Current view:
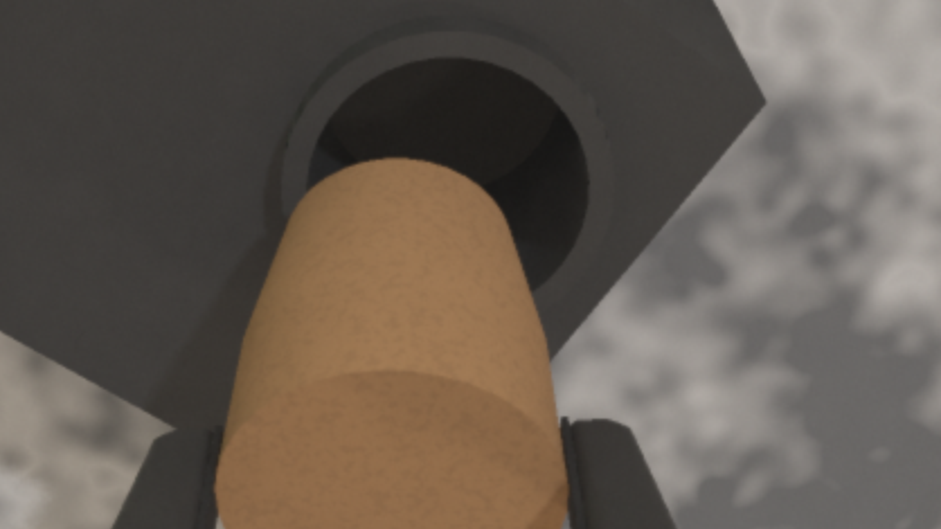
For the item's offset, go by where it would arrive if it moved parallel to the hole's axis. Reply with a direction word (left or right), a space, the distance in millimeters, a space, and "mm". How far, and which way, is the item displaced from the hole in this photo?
left 6 mm
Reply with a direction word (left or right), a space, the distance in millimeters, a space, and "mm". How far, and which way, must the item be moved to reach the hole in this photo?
right 6 mm
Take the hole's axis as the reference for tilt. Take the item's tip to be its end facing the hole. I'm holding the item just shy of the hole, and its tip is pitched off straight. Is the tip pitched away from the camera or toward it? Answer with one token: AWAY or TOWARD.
TOWARD
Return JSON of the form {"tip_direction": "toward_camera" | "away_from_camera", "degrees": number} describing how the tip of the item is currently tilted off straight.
{"tip_direction": "toward_camera", "degrees": 13}
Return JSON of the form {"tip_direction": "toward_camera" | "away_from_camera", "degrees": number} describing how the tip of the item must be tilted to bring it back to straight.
{"tip_direction": "away_from_camera", "degrees": 13}
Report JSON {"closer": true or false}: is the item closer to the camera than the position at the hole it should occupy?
{"closer": false}
